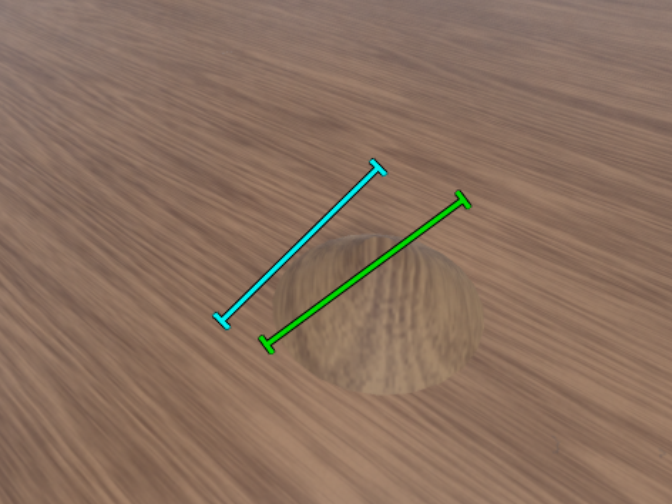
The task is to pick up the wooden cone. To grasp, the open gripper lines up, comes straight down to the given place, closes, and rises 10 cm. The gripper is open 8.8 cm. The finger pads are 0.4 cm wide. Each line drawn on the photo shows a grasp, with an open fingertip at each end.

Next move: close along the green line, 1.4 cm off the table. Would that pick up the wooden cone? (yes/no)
no
